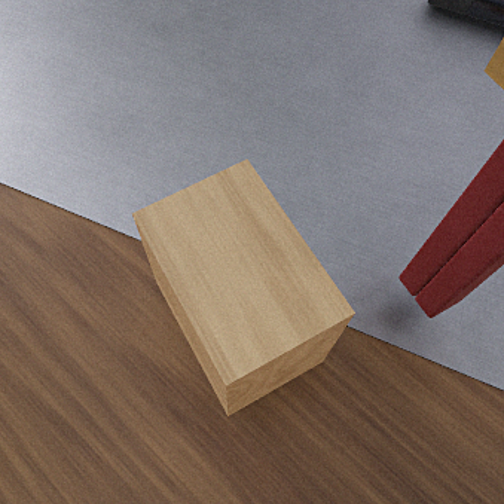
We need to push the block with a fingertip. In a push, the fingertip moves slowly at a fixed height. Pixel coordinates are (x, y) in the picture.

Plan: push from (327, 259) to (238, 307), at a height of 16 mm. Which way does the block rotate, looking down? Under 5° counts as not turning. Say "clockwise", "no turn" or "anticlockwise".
no turn
